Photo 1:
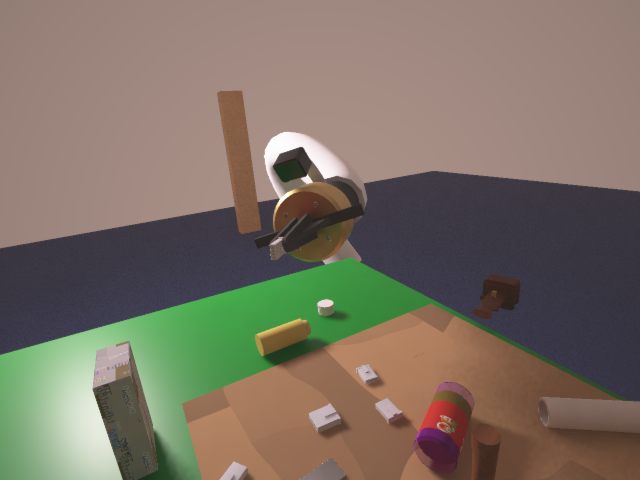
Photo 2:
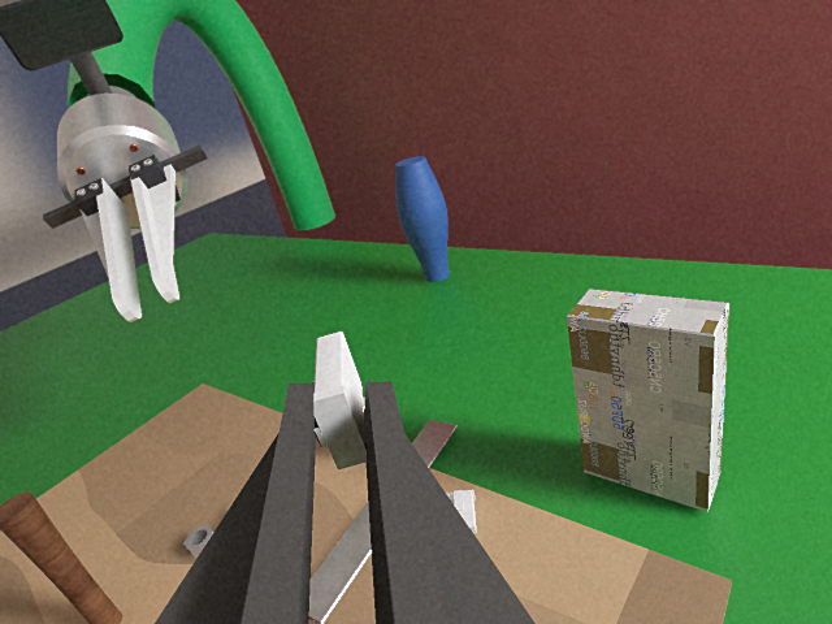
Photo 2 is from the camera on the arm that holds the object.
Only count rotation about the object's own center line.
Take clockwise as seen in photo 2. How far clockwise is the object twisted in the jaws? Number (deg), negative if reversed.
-17.9
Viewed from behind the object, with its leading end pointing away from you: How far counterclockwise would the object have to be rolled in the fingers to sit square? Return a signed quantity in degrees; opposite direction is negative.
-17.9
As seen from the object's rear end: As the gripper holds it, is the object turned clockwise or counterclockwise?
Counterclockwise
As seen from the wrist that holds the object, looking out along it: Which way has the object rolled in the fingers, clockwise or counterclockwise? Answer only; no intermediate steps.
Counterclockwise
